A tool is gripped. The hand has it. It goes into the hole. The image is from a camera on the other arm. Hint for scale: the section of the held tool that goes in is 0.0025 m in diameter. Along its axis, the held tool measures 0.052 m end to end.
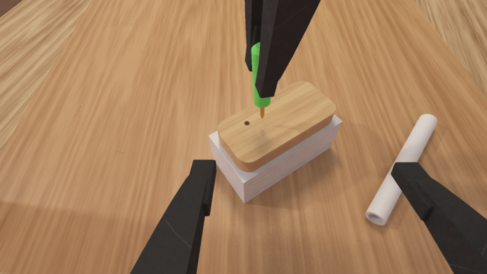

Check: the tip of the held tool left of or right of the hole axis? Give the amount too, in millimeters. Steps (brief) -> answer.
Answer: Tip at [262, 118], hole at [247, 123]
Gap along the axis ≈ 5.9 mm
Pushed straight in, it lands at [261, 124]
Its miss has a component of 15.0 px right
Scale that way ≈ 1.64 px/mm
Offset = 15.0 / 1.64 = 9.1 mm
So: 9.1 mm right
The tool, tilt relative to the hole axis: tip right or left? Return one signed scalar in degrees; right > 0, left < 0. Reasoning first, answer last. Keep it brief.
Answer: Tip at [262, 118]
10 mm back along its center line: [262, 107]
If it were straight, that would be at [263, 107]
The difference has a component of 0.8 px left
At about 1.79 px/mm, that's 0.8 / 1.79 = 0.4 mm
Its back end leans asin(0.4 / 10) = 2° that way, so its tip points right
So: 2
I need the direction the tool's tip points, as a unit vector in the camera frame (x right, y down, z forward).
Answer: [0.08, 0.57, 0.82]
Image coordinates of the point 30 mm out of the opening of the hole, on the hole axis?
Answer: [246, 87]
